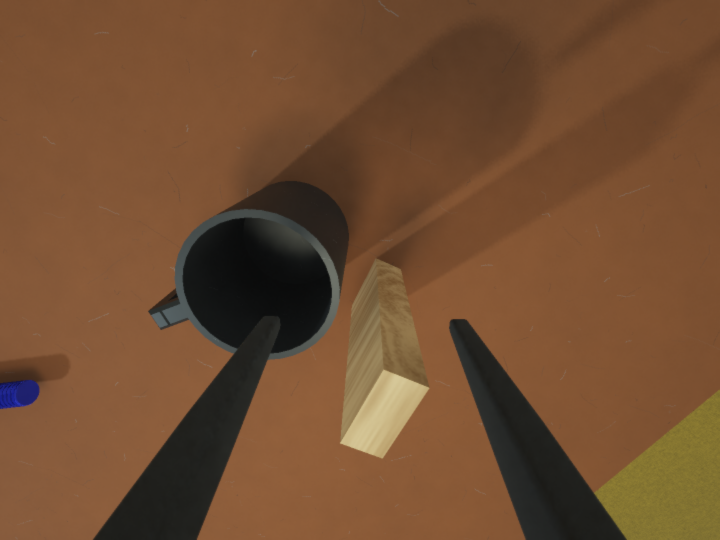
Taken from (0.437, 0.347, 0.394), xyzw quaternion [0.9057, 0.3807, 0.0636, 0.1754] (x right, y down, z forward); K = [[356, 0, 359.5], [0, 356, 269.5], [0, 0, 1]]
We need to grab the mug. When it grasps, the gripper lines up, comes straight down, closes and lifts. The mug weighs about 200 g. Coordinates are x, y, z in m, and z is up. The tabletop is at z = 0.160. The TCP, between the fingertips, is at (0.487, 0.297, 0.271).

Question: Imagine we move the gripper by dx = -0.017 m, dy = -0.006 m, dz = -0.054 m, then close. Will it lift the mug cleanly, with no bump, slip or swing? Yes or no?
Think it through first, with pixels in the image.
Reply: Open fingertips: (271, 258) and (397, 260)
Their height above the table: 0.057 m
Way in: clear.
The fingers overlap it by 0.031 m from their tips.
Width at the pads: 0.004 m
Once gripped, the pads press on it about 10° from head-on.
Weight: about 200 g
Center of mass: (272, 258), 0.041 m horizontally from the middle of where it's gripped
The pads can hold that.
Answer: Yes

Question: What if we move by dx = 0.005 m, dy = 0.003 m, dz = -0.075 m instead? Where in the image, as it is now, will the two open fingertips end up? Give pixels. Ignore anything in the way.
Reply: (318, 260) and (431, 262)

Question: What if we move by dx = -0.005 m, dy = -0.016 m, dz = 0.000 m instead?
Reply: (245, 338) and (410, 341)

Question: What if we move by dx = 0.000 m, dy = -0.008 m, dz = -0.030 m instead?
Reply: (284, 300) and (423, 302)

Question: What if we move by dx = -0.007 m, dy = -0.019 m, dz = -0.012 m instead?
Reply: (245, 325) and (399, 327)

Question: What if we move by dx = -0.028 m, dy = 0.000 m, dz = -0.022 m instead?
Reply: (242, 256) and (396, 258)

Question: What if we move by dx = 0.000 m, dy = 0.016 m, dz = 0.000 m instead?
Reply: (306, 297) and (481, 300)

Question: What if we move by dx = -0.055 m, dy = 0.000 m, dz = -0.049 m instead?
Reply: (217, 200) and (355, 201)

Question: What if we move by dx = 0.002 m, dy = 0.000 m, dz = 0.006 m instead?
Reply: (280, 333) and (456, 336)
